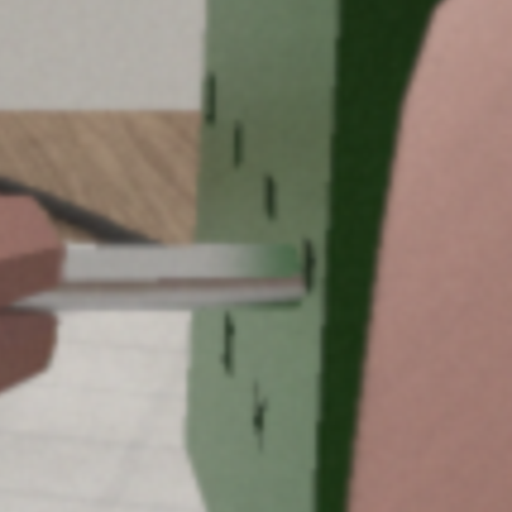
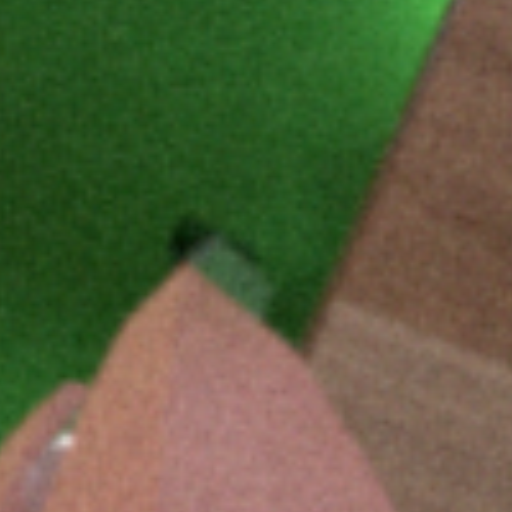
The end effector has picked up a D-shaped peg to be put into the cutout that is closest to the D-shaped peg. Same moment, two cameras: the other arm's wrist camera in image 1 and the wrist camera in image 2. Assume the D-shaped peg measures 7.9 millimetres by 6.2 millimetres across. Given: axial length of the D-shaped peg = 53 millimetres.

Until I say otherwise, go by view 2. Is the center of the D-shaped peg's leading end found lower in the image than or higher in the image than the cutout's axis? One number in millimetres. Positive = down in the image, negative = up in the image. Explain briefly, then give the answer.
Tip at (229, 278), cutout at (210, 253)
Gap along the axis ≈ 1.8 mm
Pushed straight in, it lands at (233, 274)
Its miss has a component of 20.4 px down in the image
Scale that way ≈ 10.83 px/mm
Offset = 20.4 / 10.83 = 1.9 mm
Final answer: 1.9

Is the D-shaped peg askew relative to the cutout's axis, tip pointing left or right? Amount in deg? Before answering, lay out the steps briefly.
Tip at (229, 278)
10 mm back along its center line: (211, 308)
If it were straight, that would be at (203, 303)
The difference has a component of 8.1 px right
At about 11.83 px/mm, that's 8.1 / 11.83 = 0.7 mm
Its rear end leans asin(0.7 / 10) = 4° that way, so its tip points left
Final answer: Left, 4°

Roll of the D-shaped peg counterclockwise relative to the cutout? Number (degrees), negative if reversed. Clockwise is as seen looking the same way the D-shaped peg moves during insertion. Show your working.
Across its tip, its midline runs from (197, 248) to (261, 309)
Matched to the cutout, that would run from (188, 261) to (270, 296)
So it's rolled about 21° clockwise
Final answer: -21
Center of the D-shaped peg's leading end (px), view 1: (297, 274)
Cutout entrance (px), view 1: (308, 261)
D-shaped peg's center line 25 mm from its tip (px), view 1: (99, 278)
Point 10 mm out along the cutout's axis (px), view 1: (230, 260)
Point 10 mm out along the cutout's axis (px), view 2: (184, 275)
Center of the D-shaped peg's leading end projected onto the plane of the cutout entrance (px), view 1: (312, 274)
